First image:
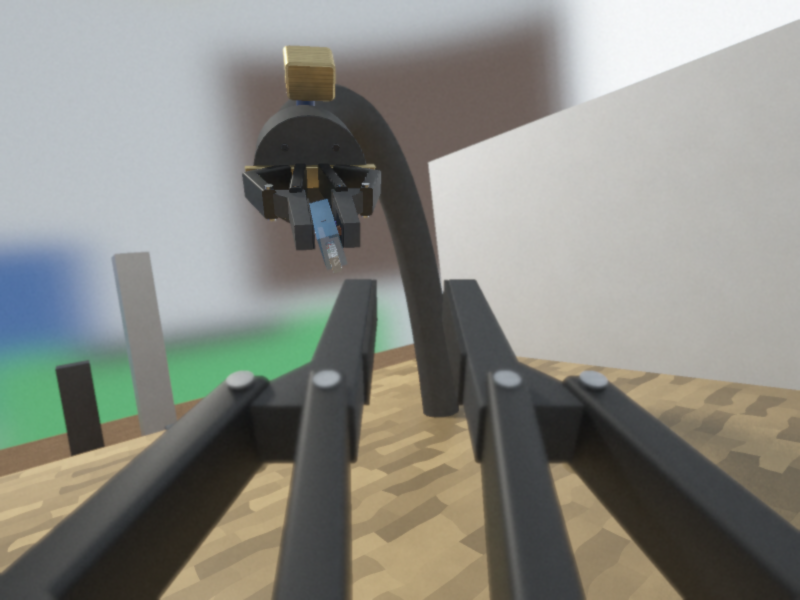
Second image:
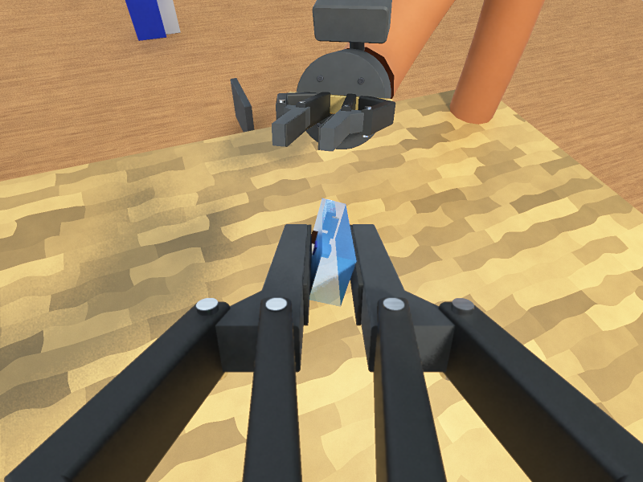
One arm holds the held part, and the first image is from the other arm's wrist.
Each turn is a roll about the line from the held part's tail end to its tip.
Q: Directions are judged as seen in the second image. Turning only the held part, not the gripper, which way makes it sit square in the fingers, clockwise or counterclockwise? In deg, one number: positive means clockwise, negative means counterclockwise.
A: -15
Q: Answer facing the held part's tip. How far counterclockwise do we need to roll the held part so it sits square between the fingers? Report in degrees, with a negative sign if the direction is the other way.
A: -15
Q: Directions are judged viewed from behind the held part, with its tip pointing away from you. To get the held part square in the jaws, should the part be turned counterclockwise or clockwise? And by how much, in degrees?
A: counterclockwise, 15°
